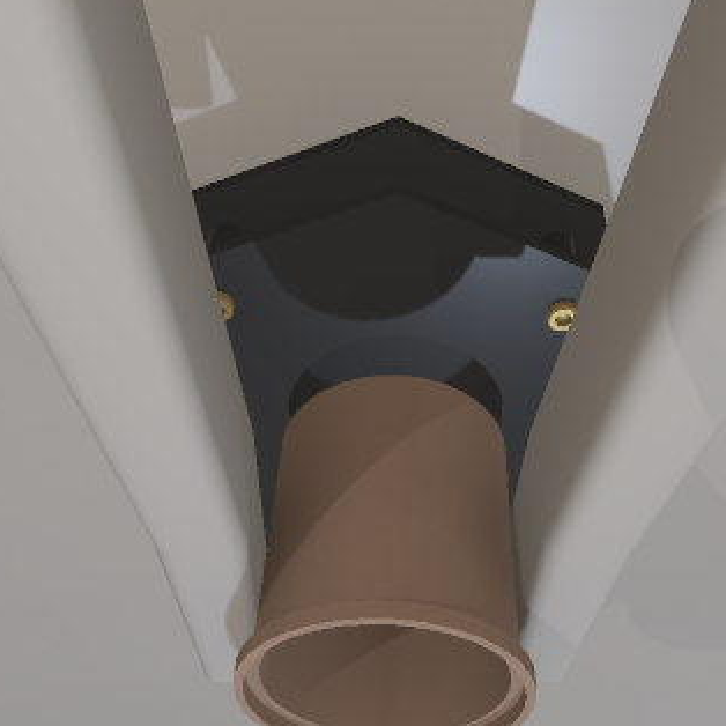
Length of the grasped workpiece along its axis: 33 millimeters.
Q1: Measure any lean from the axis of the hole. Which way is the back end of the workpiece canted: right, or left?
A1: It's canted left.
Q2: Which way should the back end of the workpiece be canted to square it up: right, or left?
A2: It should be canted right.
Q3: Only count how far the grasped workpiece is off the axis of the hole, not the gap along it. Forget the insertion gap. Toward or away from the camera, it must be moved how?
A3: Away from the camera
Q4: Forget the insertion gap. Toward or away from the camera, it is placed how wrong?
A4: Too much toward the camera
